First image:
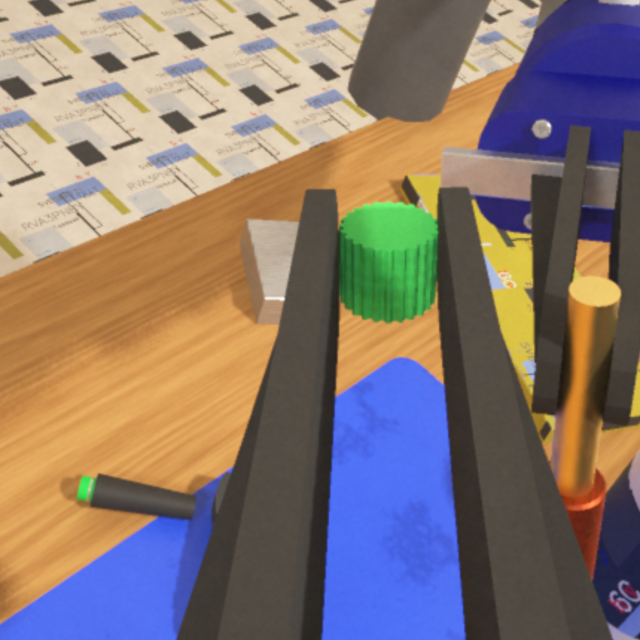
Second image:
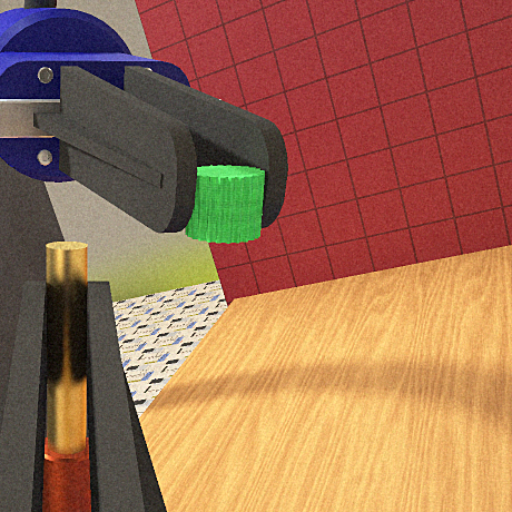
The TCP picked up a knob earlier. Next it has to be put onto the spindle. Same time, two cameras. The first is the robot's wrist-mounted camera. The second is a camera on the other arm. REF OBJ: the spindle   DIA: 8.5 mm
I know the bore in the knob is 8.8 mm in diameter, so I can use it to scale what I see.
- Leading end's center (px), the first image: (387, 295)
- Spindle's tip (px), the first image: (594, 290)
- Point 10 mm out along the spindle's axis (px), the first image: (601, 240)
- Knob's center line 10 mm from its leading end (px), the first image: (388, 243)
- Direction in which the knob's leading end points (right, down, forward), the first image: [-0.03, 0.85, 0.52]
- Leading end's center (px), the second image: (222, 234)
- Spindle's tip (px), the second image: (66, 245)
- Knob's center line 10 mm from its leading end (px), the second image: (224, 187)
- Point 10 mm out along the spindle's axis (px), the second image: (66, 195)
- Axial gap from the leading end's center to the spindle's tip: 0.6 mm
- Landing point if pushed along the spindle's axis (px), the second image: (222, 236)
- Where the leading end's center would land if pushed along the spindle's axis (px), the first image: (387, 298)
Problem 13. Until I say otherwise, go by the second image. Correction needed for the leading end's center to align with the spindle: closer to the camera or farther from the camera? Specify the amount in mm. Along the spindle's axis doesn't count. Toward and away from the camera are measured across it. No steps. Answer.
12.4 mm closer
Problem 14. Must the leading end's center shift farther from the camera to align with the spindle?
No
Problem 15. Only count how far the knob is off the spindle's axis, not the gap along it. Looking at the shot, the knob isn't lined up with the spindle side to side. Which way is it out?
Right
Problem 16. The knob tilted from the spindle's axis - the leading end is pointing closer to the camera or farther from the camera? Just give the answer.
Farther
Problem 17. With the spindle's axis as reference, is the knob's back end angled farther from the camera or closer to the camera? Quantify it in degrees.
3° closer
